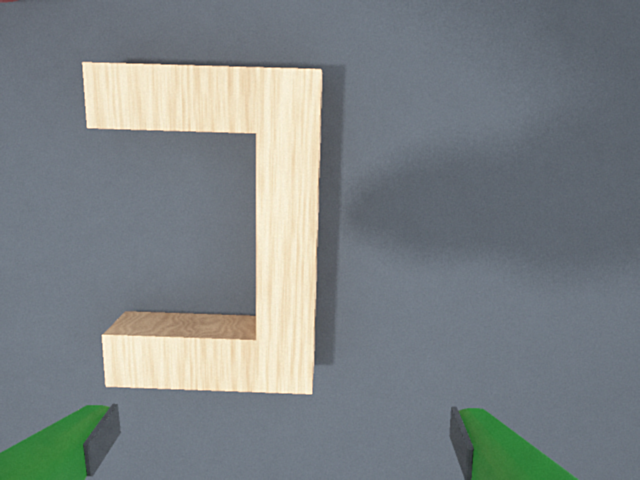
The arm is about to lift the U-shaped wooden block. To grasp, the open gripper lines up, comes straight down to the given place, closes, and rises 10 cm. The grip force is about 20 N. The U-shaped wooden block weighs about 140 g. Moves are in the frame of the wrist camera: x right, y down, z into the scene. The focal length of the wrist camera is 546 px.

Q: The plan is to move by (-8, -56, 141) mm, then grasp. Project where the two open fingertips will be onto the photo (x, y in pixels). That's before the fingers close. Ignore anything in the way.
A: (211, 202) and (360, 202)

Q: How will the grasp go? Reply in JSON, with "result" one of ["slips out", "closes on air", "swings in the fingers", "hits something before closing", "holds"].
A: {"result": "holds"}
